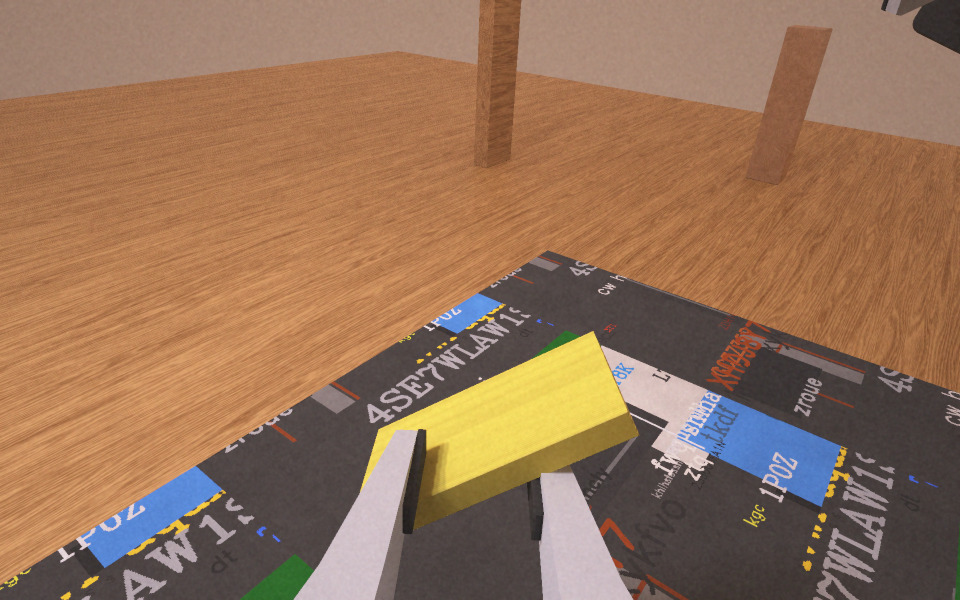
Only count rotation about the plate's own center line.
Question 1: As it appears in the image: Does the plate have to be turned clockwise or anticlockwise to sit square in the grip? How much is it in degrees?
clockwise, 30°

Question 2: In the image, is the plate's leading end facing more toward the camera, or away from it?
away
